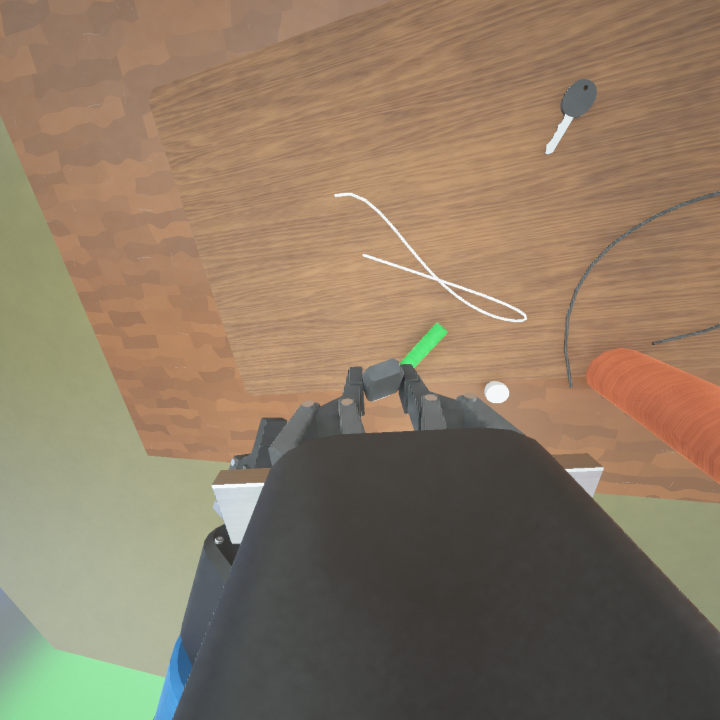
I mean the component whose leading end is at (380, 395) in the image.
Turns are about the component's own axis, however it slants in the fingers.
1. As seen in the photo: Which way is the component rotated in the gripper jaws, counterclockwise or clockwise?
counterclockwise

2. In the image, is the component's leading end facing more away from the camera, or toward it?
away

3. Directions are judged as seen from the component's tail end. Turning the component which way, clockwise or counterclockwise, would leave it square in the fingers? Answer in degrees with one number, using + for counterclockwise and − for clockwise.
-17

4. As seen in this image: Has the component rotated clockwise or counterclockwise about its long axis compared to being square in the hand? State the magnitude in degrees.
17 degrees counterclockwise
